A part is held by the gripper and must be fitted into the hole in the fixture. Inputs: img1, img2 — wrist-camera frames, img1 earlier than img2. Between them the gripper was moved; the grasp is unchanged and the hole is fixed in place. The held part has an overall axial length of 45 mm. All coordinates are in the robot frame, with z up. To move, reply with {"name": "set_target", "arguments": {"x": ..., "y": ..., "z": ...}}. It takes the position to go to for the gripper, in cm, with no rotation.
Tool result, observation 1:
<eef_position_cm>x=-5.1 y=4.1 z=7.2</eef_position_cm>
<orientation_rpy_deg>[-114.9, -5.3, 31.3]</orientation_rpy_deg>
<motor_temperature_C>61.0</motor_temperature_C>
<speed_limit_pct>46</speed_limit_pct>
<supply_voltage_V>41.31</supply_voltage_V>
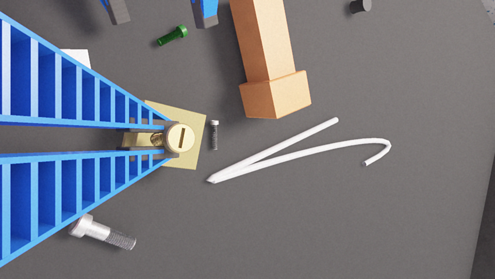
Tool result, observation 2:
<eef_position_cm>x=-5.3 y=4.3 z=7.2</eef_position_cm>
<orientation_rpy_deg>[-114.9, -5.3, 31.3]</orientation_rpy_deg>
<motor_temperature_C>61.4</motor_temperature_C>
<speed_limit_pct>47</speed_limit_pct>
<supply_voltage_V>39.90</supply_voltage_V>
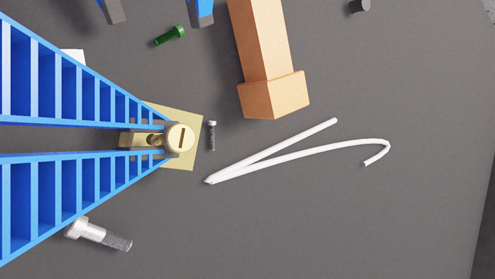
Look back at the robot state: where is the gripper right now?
x=-5.3 y=4.3 z=7.2
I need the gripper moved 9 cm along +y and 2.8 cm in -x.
{"name": "set_target", "arguments": {"x": -8.1, "y": 13.3, "z": 7.2}}
